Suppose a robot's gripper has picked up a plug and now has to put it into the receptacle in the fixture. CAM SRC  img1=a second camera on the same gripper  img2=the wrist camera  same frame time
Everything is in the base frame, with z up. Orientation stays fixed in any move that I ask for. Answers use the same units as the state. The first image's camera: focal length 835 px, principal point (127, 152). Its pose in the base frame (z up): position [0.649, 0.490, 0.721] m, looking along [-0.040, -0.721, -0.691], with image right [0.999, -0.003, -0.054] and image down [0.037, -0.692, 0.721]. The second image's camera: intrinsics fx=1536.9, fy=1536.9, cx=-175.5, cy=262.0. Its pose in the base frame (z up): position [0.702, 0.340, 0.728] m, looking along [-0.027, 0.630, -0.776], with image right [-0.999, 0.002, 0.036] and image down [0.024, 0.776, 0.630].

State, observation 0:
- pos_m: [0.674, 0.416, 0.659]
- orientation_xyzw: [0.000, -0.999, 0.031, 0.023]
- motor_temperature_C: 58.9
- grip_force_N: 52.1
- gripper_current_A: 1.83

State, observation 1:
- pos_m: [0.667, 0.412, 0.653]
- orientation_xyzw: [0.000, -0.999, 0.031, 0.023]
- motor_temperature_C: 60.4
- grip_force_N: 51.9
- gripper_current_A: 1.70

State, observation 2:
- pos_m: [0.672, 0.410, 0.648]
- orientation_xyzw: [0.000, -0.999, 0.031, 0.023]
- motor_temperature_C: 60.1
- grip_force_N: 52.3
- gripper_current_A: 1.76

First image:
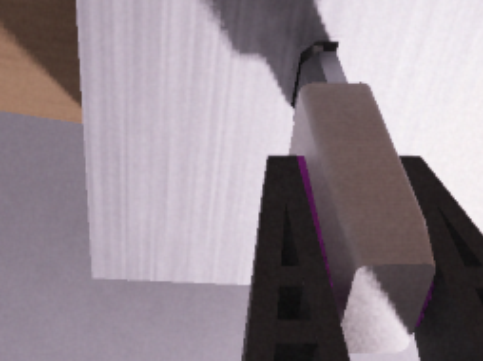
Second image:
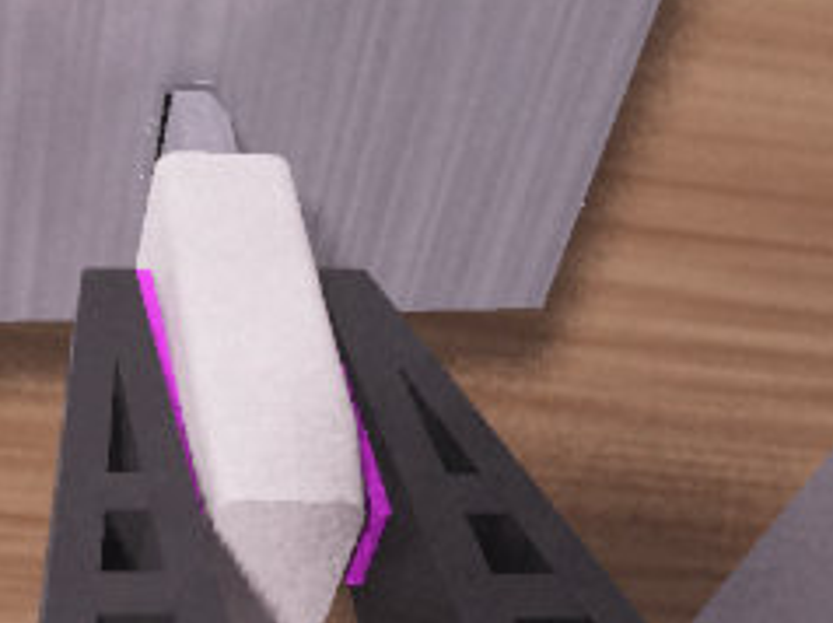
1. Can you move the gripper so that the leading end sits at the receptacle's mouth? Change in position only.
[0.000, 0.001, -0.001]

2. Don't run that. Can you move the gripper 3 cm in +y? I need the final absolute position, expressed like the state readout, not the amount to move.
[0.672, 0.440, 0.648]

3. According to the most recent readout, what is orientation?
[0.000, -0.999, 0.031, 0.023]

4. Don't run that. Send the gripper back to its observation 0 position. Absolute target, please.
[0.674, 0.416, 0.659]
